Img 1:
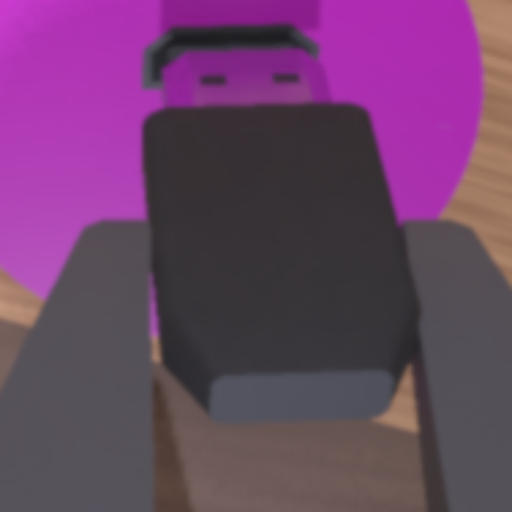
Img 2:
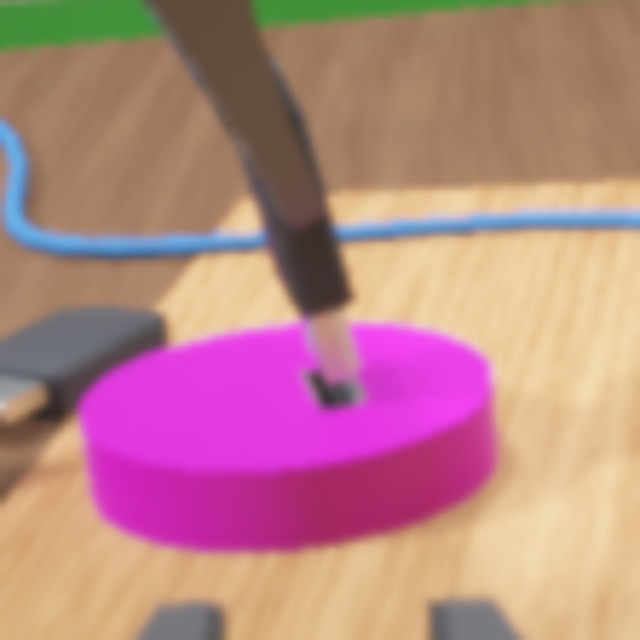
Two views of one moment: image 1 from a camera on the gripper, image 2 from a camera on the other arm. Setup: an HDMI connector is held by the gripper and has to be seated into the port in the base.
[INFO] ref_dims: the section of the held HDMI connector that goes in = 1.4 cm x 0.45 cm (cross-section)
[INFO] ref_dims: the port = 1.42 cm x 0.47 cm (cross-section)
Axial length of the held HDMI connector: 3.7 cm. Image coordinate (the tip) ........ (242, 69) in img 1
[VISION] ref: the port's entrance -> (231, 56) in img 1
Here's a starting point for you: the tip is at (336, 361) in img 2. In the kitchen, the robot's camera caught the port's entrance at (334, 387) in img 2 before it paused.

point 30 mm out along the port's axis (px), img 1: (276, 243)
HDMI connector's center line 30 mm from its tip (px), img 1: (287, 319)
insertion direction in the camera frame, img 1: [-0.06, -0.44, 0.90]
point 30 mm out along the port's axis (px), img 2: (309, 142)
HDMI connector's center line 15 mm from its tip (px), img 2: (302, 244)
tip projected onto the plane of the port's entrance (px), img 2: (339, 389)
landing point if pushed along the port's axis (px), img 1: (238, 51)
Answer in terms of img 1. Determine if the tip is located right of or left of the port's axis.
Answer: right
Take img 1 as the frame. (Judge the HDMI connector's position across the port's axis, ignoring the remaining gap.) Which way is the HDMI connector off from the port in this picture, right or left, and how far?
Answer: Right, 0.7 mm
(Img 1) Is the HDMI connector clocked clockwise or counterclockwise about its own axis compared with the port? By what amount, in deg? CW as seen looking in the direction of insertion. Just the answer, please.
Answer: 0°
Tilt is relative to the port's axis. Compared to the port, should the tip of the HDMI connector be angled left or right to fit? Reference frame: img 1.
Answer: Left.
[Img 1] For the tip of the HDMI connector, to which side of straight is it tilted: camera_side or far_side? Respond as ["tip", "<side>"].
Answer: ["tip", "camera_side"]
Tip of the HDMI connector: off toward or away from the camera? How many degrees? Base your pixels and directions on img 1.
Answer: Toward, 10°
